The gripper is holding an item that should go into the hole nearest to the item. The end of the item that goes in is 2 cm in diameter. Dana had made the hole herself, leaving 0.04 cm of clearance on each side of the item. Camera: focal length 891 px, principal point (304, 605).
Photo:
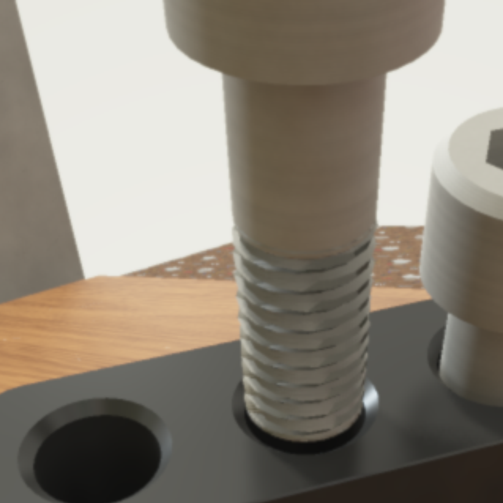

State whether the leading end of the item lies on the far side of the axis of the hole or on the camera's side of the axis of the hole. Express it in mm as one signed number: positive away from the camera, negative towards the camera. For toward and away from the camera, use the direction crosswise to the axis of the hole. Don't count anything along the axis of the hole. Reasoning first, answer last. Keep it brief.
Leading end at (304, 401), hole at (305, 402)
Gap along the axis ≈ 2.8 mm
Pushed straight in, it lands at (304, 414)
Its miss has a component of 12.6 px towards the camera
Scale that way ≈ 4.13 px/mm
Offset = 12.6 / 4.13 = 3.1 mm
Final answer: -3.1
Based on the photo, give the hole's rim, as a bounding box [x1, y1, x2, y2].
[244, 361, 366, 446]
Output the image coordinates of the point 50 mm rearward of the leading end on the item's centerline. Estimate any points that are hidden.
(304, 79)
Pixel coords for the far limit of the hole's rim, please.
(305, 361)
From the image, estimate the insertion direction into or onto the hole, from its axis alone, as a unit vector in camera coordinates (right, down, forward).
[0.00, 0.57, 0.82]
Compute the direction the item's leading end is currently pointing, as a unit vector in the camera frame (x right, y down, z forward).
[0.00, 0.57, 0.82]
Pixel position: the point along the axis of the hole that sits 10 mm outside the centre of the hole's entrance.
(305, 354)
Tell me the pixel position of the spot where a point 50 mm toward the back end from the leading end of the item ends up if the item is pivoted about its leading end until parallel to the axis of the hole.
(304, 79)
